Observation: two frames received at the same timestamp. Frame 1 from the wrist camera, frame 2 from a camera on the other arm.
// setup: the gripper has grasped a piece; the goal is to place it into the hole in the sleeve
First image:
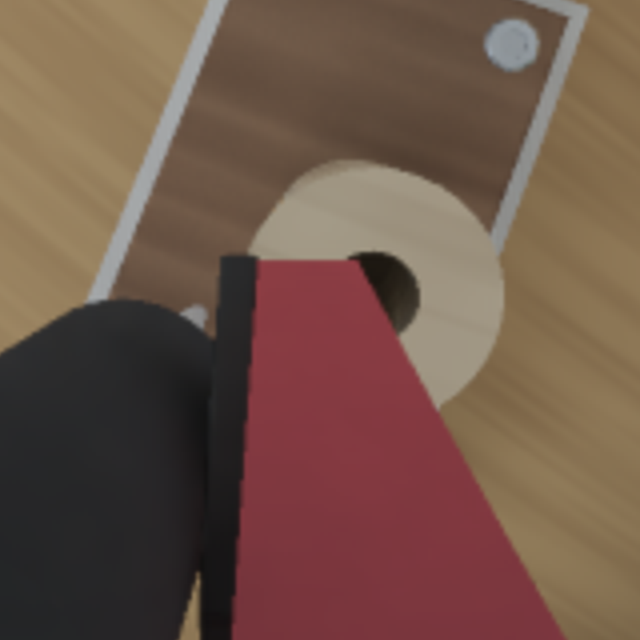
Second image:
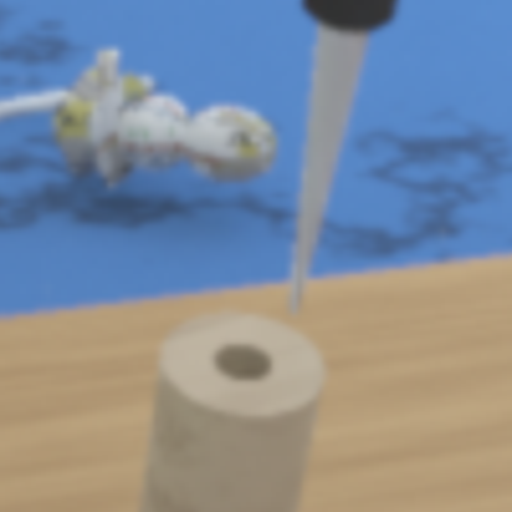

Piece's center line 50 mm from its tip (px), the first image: [86, 459]

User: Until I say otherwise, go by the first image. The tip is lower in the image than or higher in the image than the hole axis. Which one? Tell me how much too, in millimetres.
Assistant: Lower, 1 mm
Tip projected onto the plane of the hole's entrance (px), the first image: [197, 313]
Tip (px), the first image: [197, 313]
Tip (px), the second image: [293, 310]
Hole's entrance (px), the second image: [242, 362]
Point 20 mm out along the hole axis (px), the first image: [384, 332]

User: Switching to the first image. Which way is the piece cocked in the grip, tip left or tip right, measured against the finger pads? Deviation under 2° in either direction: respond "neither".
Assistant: neither
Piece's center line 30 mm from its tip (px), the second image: [334, 83]
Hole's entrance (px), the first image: [371, 297]
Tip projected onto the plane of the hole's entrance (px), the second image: [293, 311]
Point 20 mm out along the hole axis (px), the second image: [268, 210]

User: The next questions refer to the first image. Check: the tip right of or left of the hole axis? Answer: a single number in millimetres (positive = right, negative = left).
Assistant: -12

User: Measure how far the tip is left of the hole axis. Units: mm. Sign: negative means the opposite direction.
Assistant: 12
